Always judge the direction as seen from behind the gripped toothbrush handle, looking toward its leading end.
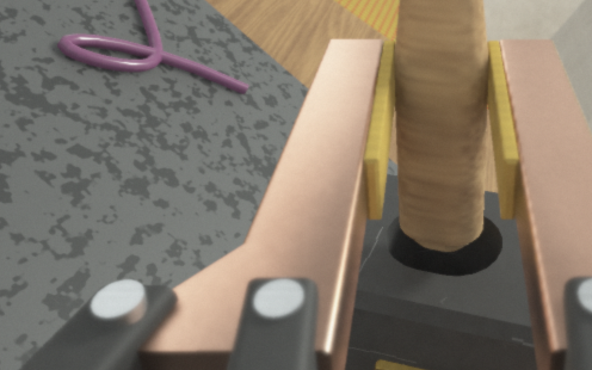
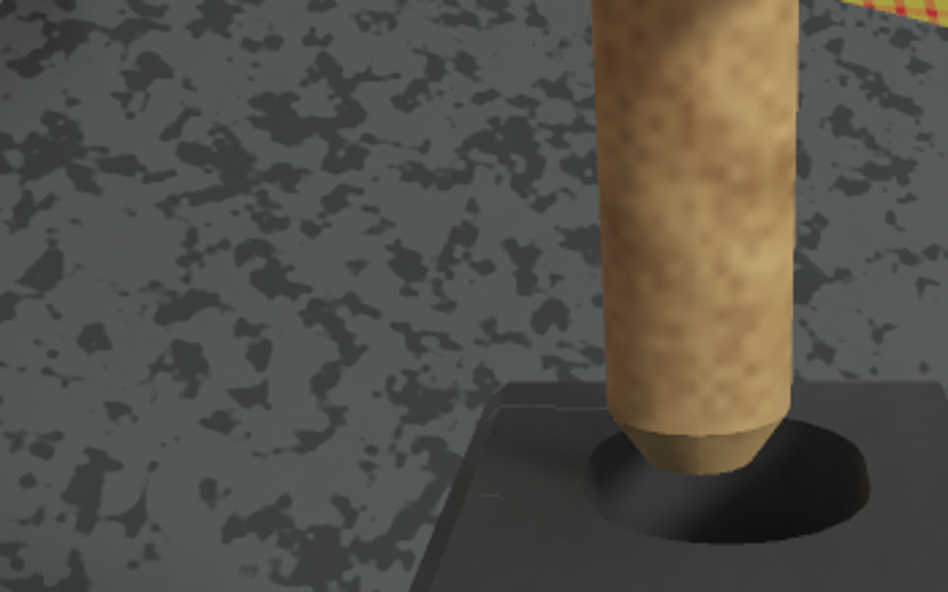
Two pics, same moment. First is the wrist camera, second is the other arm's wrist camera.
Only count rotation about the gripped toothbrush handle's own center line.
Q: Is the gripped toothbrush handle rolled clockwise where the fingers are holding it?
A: Yes
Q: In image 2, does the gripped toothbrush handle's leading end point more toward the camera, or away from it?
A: Away
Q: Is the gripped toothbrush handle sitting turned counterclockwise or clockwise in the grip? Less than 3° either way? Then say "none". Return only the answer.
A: Clockwise
